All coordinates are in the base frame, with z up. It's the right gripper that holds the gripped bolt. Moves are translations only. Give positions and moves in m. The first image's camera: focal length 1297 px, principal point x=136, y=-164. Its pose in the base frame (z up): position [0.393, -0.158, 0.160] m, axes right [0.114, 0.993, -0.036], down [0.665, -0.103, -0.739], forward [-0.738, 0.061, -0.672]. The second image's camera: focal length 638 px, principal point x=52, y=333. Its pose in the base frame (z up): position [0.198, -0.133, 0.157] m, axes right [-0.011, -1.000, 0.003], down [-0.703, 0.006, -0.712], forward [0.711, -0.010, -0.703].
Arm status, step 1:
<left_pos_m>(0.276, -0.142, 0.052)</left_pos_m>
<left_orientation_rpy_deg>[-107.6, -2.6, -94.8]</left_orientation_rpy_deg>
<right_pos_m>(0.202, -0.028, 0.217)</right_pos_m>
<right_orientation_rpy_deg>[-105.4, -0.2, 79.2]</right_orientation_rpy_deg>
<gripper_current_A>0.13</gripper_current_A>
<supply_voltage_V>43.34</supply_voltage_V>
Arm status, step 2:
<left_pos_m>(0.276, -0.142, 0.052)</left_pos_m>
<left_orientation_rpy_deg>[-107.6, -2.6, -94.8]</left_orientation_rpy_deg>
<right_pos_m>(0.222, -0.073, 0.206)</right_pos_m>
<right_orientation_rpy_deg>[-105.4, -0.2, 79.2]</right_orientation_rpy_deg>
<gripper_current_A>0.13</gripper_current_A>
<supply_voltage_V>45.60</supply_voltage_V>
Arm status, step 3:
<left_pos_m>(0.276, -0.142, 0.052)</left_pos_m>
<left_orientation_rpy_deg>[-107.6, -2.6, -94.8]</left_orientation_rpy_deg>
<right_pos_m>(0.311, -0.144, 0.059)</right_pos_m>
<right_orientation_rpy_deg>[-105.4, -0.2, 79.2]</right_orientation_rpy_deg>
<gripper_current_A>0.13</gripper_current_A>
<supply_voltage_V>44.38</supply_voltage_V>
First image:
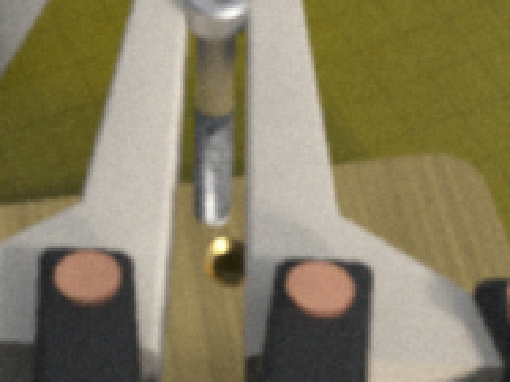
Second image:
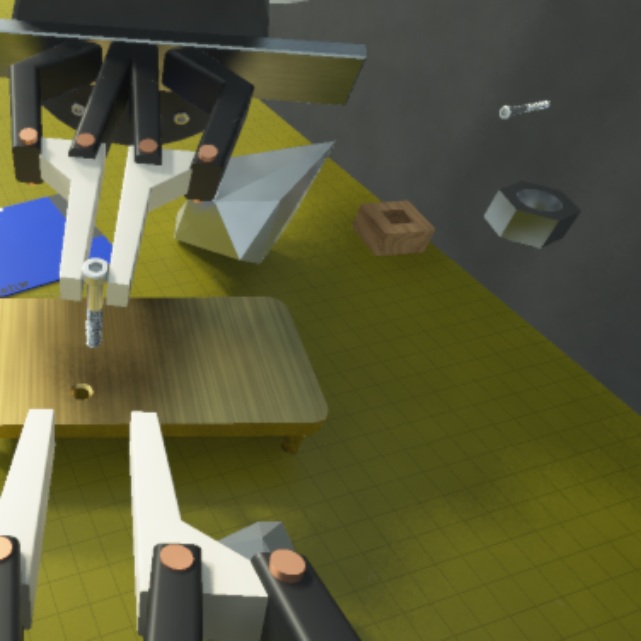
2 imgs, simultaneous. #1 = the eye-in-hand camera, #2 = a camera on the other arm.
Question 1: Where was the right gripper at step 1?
(0.202, -0.028, 0.217)
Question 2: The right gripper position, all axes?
(0.311, -0.144, 0.059)
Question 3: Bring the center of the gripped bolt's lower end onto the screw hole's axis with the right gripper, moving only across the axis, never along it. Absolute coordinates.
(0.308, -0.141, 0.059)
